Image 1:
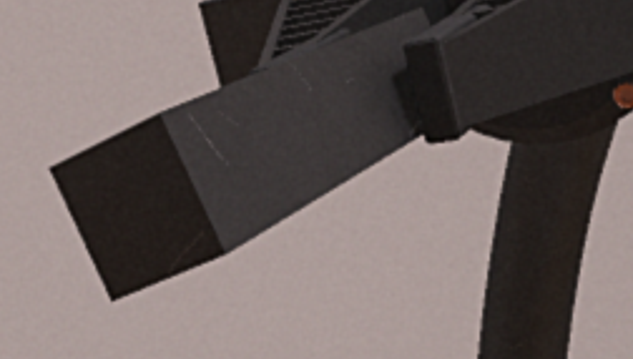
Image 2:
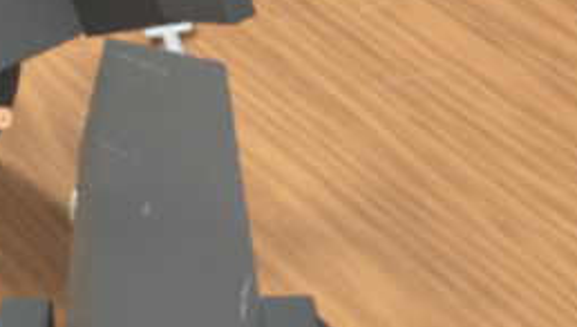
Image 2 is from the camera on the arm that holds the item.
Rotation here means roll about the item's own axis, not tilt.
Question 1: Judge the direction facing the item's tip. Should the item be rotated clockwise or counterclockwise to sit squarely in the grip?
clockwise
